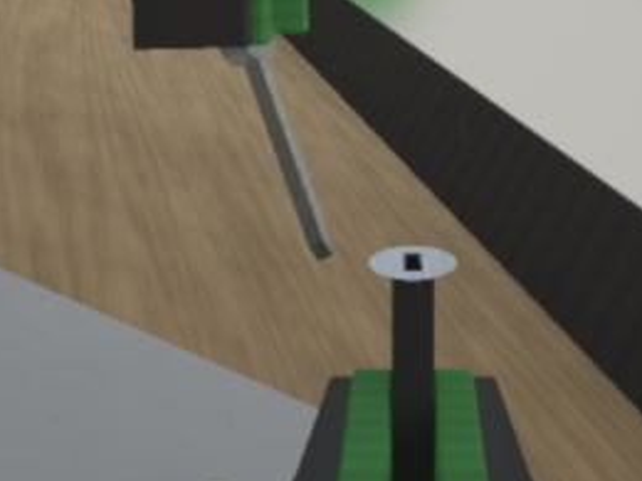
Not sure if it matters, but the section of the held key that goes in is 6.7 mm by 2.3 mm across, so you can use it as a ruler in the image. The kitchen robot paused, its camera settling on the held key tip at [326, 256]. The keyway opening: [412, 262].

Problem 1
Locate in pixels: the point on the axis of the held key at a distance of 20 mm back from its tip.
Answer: [279, 124]
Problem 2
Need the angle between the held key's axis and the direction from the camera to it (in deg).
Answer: 76
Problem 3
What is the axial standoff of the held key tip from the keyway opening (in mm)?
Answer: 1.0
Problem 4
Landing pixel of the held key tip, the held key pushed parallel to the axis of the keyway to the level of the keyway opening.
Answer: [326, 262]
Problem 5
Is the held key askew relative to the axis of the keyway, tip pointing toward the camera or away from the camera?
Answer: Toward
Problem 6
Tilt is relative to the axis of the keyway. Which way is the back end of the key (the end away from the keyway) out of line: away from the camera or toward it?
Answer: Away from the camera
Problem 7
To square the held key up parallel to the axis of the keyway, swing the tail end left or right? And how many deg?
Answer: 21° right
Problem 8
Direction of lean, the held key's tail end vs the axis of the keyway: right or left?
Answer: Left
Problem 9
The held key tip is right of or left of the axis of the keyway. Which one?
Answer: Left
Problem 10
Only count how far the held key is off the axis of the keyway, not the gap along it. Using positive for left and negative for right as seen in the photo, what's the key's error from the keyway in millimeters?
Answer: +12.5 mm
